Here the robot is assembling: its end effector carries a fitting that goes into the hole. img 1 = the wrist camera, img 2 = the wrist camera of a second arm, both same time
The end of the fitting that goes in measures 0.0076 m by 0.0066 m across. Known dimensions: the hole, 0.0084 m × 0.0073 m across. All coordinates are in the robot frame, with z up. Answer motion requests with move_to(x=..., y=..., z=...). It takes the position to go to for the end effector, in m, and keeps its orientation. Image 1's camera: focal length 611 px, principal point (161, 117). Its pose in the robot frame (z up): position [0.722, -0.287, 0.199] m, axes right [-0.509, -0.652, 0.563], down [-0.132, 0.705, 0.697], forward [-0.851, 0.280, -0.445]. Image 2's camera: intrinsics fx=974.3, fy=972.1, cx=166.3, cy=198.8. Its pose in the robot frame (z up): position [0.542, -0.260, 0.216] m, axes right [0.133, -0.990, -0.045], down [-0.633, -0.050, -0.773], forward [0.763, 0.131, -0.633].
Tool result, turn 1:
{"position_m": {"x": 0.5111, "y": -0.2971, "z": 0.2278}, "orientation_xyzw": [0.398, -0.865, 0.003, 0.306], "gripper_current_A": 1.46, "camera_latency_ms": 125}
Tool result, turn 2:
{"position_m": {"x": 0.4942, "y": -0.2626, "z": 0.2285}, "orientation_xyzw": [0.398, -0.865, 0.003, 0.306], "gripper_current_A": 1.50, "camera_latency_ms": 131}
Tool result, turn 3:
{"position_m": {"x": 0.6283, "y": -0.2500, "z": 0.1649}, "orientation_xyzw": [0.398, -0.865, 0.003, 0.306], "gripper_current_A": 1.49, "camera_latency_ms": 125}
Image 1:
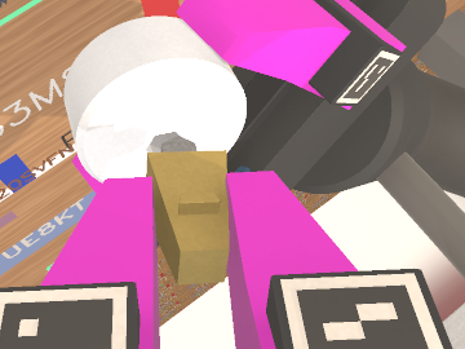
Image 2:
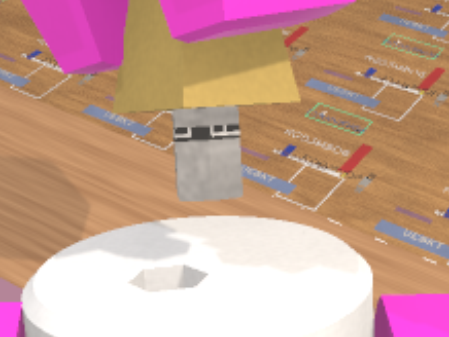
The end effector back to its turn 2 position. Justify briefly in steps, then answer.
Now at {"x": 0.6283, "y": -0.2500, "z": 0.1649}
Move by {"x": -0.1341, "y": -0.0126, "z": 0.0636}
x: 0.6283 - 0.1341 = 0.4942
y: -0.2500 - 0.0126 = -0.2626
z: 0.1649 + 0.0636 = 0.2285
Answer: move_to(x=0.4942, y=-0.2626, z=0.2285)

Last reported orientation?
[0.398, -0.865, 0.003, 0.306]
